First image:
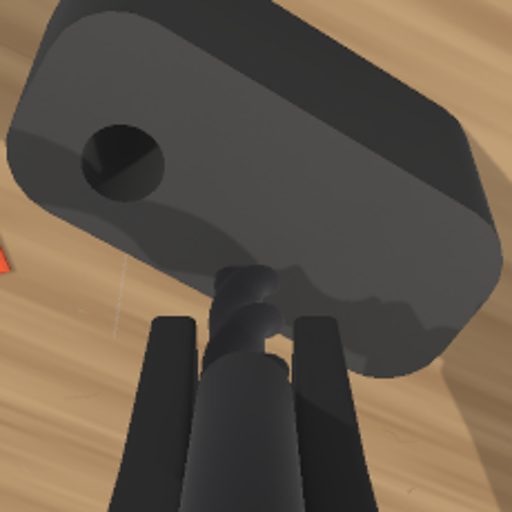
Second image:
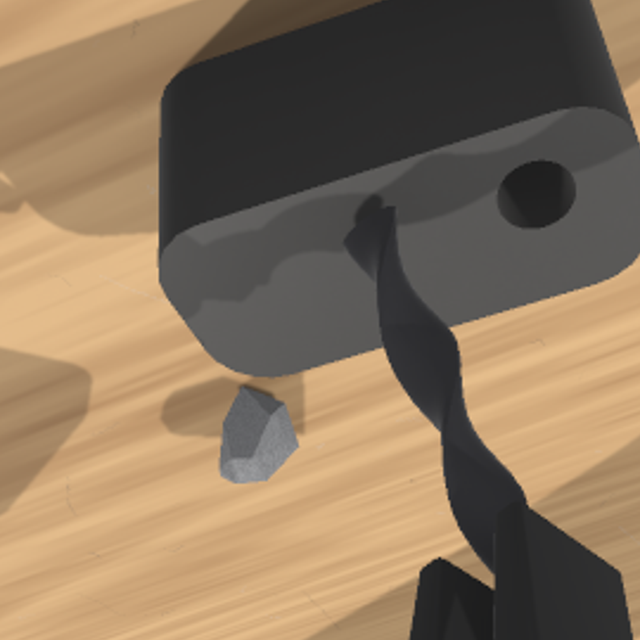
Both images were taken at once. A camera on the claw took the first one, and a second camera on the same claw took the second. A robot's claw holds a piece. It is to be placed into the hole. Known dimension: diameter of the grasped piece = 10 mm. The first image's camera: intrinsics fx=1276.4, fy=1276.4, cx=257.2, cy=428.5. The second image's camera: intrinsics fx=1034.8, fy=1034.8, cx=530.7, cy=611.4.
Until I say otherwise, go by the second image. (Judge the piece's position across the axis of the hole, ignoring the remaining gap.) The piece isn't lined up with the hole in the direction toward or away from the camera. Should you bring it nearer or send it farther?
Farther
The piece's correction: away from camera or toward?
Away from the camera.
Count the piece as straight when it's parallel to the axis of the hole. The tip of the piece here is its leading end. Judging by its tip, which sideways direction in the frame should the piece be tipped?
Right
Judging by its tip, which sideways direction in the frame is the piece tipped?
Left
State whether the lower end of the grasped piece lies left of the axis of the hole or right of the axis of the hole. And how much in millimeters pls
25.0 mm left
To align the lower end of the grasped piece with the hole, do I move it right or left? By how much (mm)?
25.0 mm right
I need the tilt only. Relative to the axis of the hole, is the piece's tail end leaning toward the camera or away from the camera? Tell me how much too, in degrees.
15° away
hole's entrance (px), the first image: [122, 164]
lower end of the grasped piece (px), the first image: [247, 281]
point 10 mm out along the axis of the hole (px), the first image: [116, 195]
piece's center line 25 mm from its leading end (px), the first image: [246, 319]
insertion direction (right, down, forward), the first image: [0.00, -0.60, 0.80]
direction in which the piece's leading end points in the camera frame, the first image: [0.00, -0.31, 0.95]
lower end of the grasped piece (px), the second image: [369, 227]
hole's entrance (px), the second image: [536, 195]
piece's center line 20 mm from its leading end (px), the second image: [418, 341]
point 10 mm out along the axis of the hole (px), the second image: [548, 241]
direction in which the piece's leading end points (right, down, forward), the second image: [-0.38, -0.89, 0.24]
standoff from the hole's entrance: 2.8 mm
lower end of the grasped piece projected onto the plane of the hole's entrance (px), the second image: [367, 214]
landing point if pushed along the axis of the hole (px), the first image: [247, 272]
